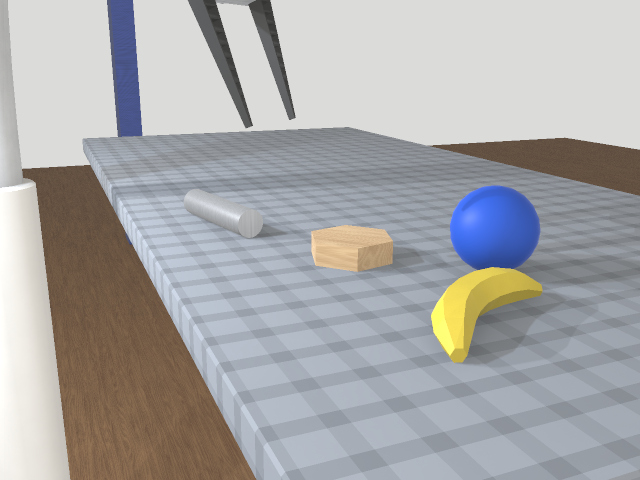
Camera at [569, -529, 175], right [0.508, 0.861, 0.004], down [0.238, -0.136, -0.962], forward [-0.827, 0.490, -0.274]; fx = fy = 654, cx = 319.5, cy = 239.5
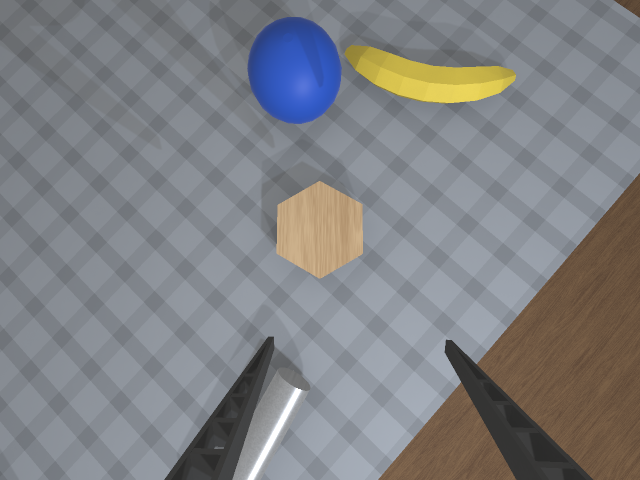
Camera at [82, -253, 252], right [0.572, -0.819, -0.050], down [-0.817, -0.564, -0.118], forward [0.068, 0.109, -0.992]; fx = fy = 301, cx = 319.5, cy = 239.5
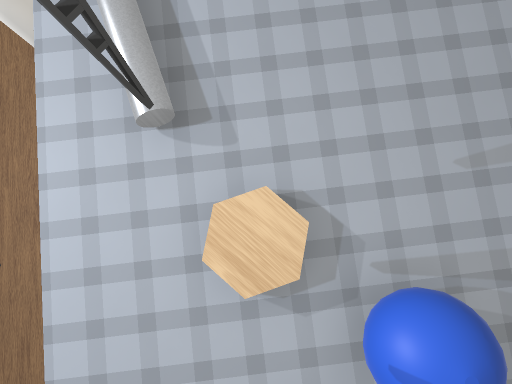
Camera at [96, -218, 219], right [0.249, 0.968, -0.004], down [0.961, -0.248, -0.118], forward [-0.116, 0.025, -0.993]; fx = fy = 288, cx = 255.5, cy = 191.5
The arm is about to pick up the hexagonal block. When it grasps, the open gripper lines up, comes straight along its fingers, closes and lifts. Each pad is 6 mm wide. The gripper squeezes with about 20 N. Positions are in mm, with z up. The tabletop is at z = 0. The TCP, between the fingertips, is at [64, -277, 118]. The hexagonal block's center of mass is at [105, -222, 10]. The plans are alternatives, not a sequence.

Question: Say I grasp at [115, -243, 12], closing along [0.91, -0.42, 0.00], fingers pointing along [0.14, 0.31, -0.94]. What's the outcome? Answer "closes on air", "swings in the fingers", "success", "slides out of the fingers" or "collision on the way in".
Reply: collision on the way in

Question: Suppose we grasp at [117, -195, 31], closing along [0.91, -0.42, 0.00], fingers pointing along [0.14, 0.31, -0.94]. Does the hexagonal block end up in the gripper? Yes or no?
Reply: No

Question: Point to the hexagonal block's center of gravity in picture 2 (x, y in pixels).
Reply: [320, 230]

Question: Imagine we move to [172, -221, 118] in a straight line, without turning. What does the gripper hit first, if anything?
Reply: Nothing

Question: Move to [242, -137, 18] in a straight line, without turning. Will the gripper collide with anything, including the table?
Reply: Yes.
